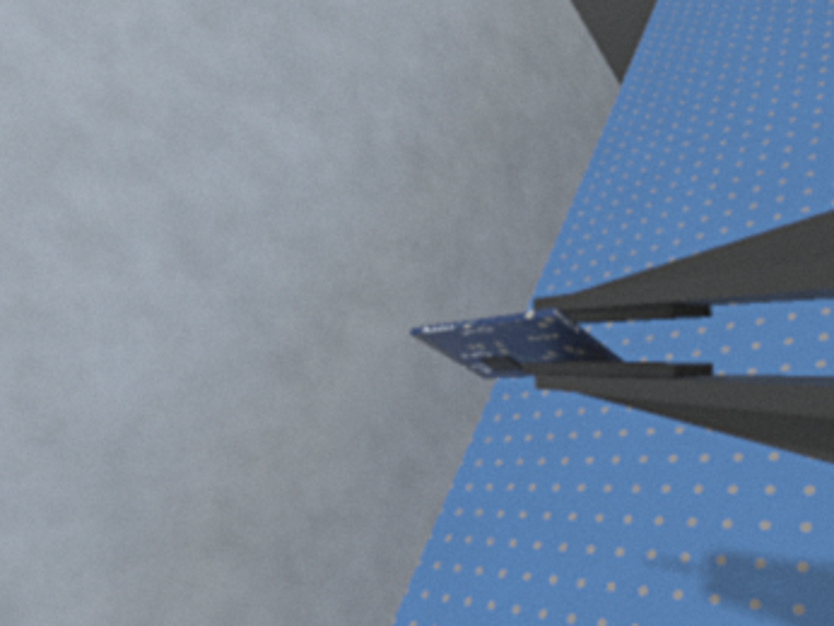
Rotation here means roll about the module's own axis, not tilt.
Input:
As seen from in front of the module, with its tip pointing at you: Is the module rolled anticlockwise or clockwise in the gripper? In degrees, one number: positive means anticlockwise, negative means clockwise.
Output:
+27
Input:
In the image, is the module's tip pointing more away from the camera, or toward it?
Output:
Away
